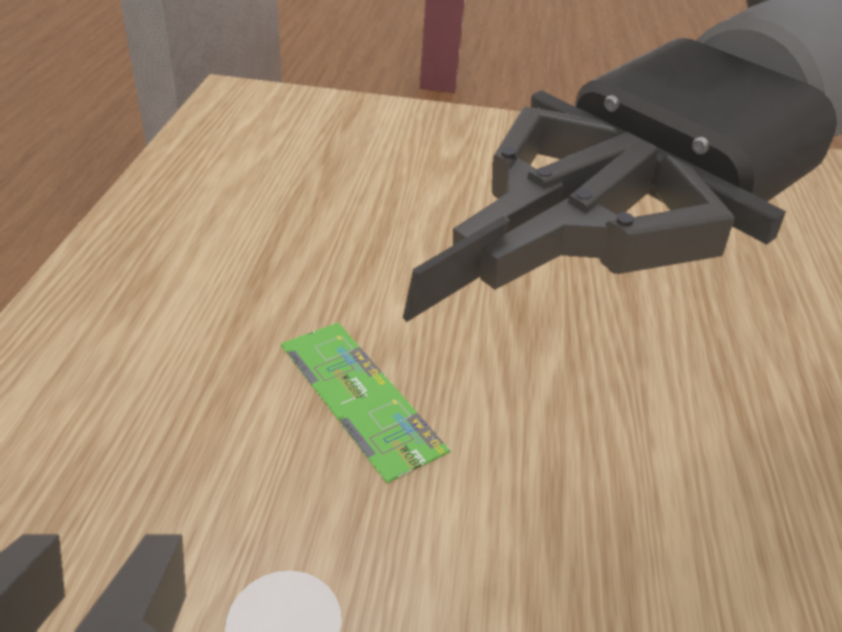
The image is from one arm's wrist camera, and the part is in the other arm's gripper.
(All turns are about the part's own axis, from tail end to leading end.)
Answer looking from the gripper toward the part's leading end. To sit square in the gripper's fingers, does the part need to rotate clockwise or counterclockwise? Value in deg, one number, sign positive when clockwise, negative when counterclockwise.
17

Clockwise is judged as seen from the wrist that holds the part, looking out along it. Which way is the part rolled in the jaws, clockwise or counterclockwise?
Counterclockwise

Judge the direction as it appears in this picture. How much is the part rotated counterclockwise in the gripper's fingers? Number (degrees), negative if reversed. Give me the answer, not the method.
-17
